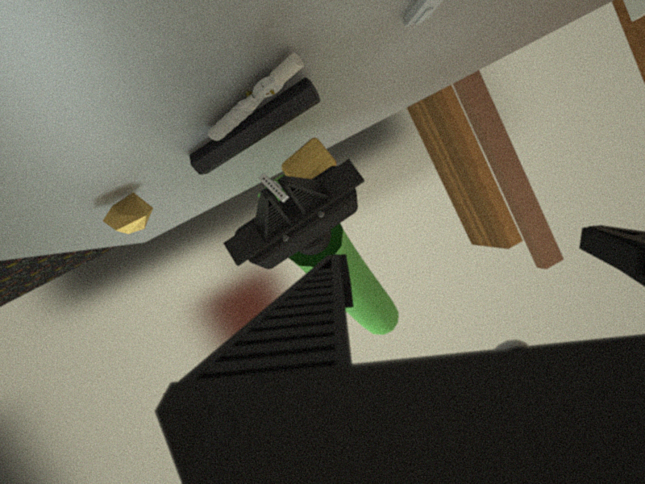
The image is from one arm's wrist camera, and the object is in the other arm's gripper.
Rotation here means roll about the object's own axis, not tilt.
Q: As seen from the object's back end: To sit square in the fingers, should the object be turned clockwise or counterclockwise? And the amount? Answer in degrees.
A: counterclockwise, 12°
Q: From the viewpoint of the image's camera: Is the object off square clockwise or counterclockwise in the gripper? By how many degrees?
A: counterclockwise, 12°
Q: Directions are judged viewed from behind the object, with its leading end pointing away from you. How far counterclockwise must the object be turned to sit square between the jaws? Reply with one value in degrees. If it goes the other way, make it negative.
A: 12
